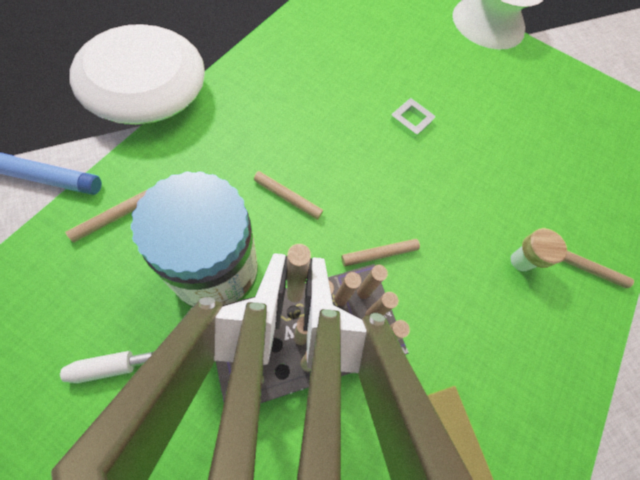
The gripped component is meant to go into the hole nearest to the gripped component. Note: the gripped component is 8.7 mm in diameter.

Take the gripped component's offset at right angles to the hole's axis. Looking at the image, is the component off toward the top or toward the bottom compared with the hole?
It's off toward the top of the image.

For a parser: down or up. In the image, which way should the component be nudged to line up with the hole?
down

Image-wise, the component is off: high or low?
High
